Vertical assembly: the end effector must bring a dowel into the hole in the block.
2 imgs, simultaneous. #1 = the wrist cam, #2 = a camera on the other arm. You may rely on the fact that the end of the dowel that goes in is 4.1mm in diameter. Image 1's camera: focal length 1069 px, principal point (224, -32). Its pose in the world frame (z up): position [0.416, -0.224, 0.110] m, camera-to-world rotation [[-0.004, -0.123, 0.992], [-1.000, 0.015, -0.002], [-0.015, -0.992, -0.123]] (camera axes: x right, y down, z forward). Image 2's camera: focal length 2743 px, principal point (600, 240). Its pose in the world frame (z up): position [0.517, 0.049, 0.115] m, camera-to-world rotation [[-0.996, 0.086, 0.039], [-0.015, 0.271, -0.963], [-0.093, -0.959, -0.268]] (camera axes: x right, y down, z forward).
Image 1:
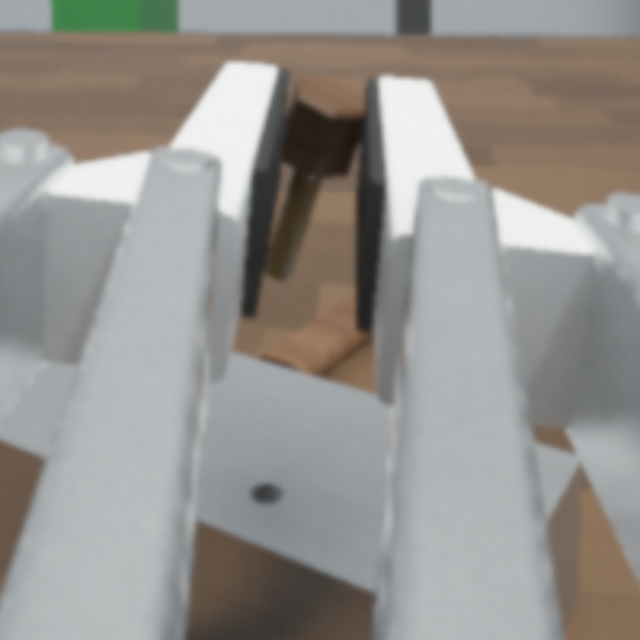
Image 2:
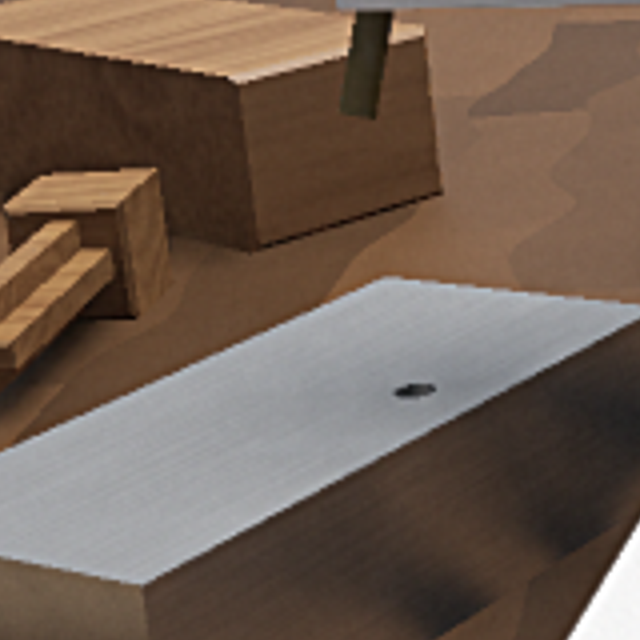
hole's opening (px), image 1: (266, 493)
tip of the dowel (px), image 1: (277, 271)
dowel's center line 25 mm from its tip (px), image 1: (327, 111)
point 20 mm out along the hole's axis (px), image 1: (265, 352)
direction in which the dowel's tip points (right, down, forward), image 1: [-0.23, 0.90, 0.37]
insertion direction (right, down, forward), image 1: [0.01, 0.99, 0.12]
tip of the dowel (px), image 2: (357, 116)
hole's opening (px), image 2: (415, 390)
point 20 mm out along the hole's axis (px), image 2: (394, 211)
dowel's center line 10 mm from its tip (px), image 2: (373, 22)
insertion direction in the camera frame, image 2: [0.09, 0.96, 0.27]
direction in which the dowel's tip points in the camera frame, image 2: [-0.17, 0.99, 0.03]
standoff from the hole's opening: 30.0 mm
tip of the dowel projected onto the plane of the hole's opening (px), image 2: (389, 387)
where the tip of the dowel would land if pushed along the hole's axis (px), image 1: (279, 480)

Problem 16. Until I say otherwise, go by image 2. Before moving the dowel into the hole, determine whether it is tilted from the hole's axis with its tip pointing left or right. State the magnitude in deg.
left, 16 degrees

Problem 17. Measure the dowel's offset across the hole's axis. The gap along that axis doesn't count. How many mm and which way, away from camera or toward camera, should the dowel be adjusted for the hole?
2.3 mm toward the camera.

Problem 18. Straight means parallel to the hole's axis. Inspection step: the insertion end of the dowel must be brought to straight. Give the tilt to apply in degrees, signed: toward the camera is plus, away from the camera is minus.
-13°

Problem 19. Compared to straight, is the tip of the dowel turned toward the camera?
Yes

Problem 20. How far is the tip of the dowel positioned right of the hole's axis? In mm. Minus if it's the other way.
-2.7
